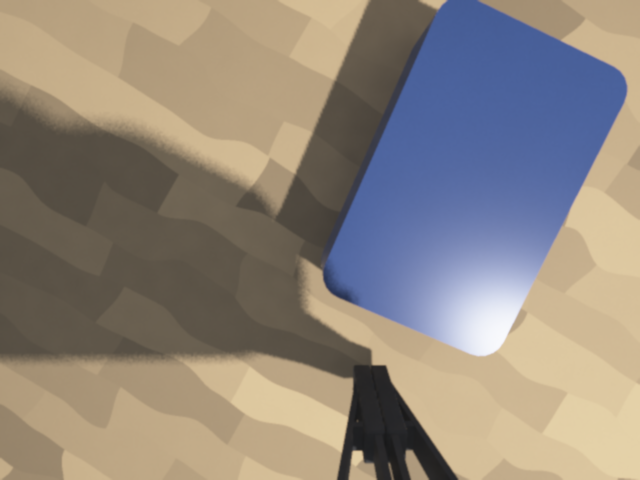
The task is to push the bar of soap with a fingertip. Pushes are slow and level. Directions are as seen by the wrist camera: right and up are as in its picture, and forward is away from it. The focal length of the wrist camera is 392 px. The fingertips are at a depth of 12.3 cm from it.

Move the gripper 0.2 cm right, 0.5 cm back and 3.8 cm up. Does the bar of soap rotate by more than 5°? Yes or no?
Yes
